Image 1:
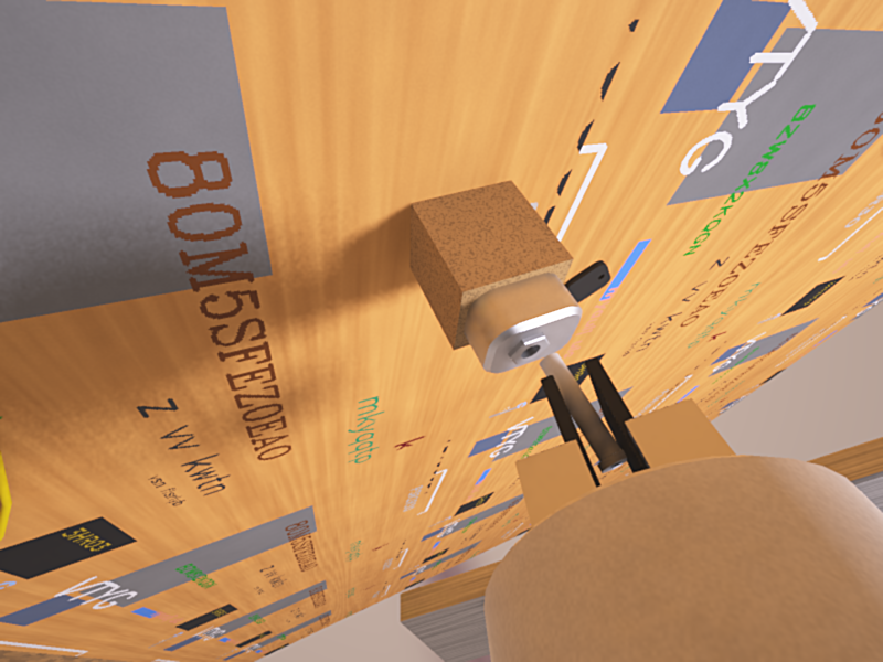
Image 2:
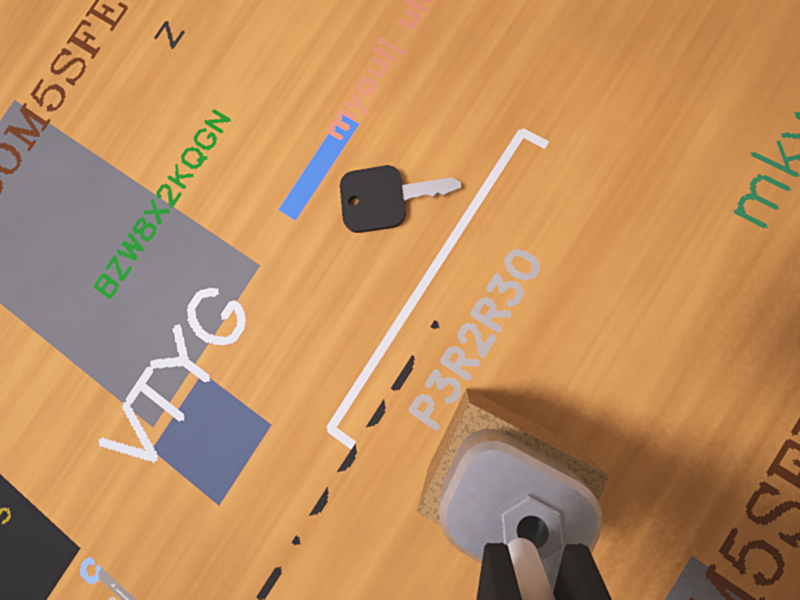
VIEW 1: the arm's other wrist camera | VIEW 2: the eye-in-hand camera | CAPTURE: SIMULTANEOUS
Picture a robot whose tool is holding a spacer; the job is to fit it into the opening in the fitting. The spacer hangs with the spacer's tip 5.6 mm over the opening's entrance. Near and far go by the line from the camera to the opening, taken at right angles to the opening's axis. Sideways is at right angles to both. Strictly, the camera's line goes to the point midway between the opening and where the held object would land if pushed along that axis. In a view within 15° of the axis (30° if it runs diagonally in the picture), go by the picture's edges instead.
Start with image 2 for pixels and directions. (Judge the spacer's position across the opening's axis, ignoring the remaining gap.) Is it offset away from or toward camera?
Away

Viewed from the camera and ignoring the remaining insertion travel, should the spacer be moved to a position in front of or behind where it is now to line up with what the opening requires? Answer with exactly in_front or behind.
in_front
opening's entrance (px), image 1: [530, 351]
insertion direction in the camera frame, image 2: [0.13, 0.12, 0.98]
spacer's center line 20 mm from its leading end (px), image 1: [587, 420]
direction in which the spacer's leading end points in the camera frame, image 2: [0.13, 0.10, 0.99]
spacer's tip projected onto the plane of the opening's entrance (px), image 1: [538, 344]
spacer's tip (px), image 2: [521, 555]
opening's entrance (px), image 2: [532, 532]
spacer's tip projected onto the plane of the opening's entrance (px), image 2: [517, 541]
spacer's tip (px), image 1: [548, 359]
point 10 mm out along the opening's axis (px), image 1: [548, 379]
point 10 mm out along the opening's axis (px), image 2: [542, 556]

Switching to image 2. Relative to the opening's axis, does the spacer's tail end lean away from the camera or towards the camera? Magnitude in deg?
1° away

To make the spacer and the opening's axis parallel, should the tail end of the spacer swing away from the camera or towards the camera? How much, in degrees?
1° towards
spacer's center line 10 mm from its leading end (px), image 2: [530, 585]

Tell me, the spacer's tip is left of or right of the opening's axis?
left

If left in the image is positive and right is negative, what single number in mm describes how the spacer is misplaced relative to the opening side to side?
+4 mm

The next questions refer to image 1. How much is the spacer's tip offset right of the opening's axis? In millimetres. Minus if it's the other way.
3

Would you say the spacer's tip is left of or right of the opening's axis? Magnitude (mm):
3 mm right
